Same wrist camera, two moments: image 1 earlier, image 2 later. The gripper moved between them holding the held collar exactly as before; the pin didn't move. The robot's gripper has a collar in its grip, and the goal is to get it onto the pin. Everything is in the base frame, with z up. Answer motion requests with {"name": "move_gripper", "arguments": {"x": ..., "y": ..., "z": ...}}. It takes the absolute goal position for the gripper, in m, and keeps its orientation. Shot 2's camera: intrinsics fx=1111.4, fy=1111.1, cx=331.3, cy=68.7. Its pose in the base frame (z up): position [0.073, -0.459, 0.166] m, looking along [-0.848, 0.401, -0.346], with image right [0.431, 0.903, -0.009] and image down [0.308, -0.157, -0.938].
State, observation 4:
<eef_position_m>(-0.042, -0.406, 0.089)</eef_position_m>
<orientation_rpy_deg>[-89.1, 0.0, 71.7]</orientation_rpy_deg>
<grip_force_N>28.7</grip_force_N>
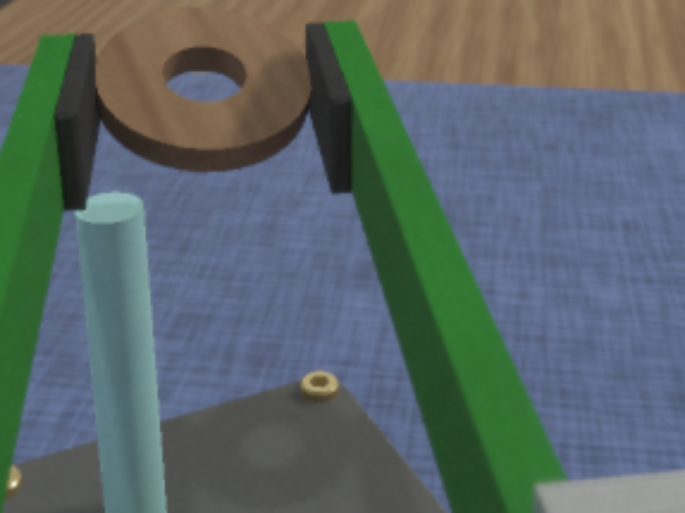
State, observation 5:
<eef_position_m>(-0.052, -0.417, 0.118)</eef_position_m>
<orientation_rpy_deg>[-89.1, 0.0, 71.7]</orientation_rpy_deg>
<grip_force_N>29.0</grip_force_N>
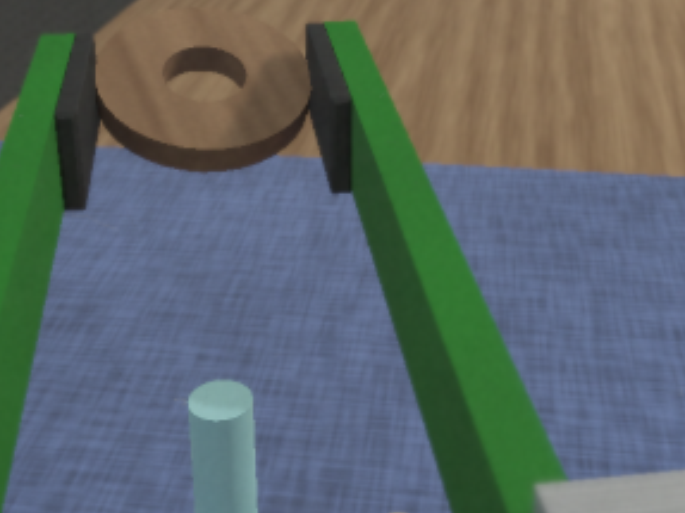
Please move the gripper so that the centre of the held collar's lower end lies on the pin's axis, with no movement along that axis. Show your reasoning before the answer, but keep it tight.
Now at (-0.052, -0.417, 0.118)
Move by (-0.006, 0.002, 0.000)
x: -0.052 - 0.006 = -0.058
y: -0.417 + 0.002 = -0.415
z: 0.118 + 0.000 = 0.118
Answer: {"name": "move_gripper", "arguments": {"x": -0.058, "y": -0.415, "z": 0.118}}

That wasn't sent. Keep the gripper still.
{"name": "move_gripper", "arguments": {"x": -0.052, "y": -0.417, "z": 0.118}}
